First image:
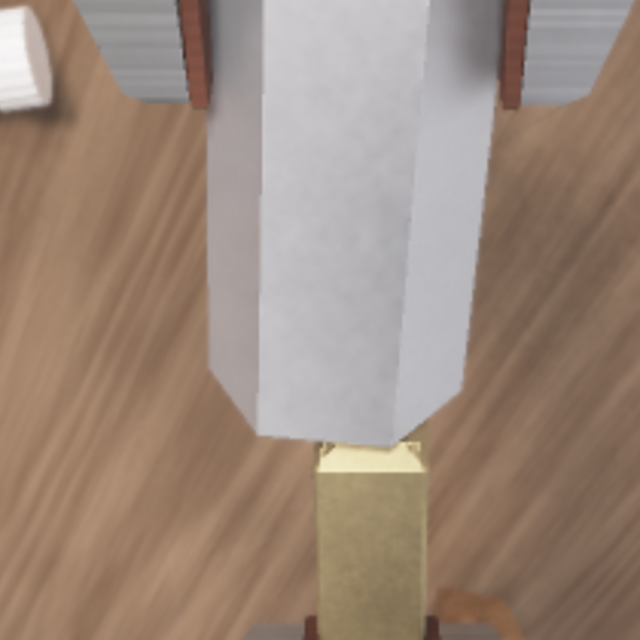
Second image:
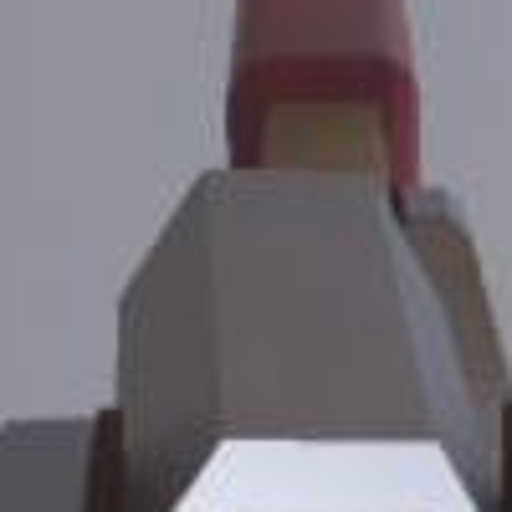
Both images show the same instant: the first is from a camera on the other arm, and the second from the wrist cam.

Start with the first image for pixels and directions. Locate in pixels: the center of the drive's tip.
(371,422)
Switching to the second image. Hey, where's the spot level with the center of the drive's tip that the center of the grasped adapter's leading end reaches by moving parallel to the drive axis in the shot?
(280,293)
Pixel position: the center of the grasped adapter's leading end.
(280,300)
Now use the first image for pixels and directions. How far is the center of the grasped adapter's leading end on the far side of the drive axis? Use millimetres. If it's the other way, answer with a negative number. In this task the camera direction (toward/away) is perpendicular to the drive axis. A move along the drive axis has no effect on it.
4.5
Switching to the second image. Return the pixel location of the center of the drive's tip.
(329,353)
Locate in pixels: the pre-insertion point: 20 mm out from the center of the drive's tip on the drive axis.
(332,481)
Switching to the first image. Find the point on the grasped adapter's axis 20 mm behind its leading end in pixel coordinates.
(346,160)
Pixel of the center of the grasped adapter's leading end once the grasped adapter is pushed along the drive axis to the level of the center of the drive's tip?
(334,395)
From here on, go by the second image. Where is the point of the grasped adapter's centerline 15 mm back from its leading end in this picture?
(293,398)
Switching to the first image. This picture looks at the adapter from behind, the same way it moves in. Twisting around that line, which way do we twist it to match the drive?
Counterclockwise.
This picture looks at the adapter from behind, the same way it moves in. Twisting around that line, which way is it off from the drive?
Clockwise.
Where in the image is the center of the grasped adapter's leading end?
(334,382)
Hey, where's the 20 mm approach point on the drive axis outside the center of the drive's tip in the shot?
(371,195)
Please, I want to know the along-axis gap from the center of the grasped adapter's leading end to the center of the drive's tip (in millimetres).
1.3
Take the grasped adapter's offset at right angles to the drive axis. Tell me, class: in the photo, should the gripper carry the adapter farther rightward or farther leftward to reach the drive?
It should carry it farther rightward.
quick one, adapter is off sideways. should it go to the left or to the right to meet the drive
to the right
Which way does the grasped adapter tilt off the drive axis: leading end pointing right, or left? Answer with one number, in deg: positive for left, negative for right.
3
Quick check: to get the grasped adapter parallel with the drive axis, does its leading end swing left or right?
Right
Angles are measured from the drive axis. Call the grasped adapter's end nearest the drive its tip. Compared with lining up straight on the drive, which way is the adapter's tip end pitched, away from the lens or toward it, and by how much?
Away from the lens, 2°
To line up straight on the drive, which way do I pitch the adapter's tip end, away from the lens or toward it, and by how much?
Toward the lens, 2°
